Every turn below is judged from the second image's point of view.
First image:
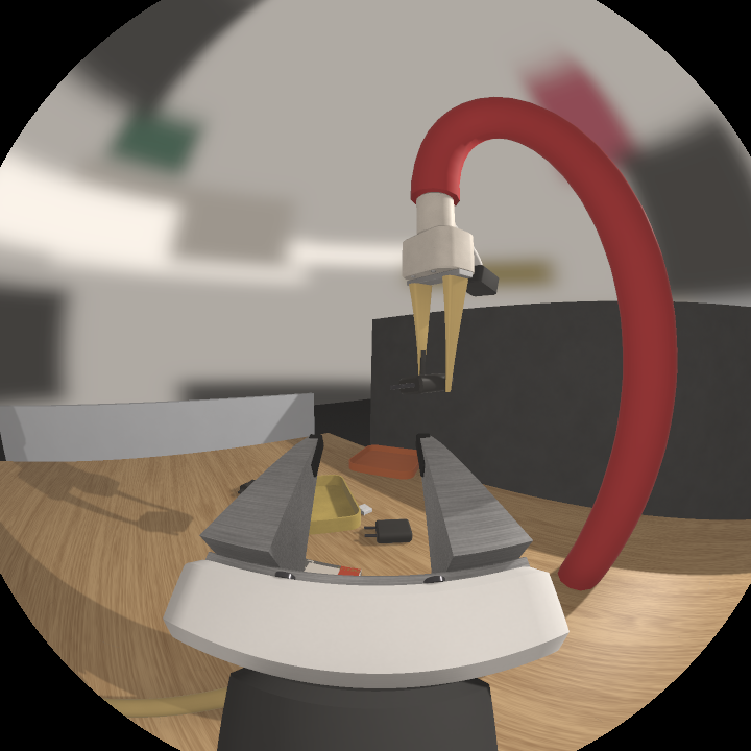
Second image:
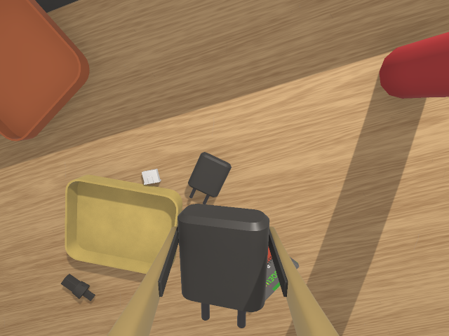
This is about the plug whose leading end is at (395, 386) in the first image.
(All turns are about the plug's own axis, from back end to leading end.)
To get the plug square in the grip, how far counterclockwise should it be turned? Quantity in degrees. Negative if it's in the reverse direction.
14

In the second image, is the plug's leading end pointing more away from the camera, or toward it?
Away
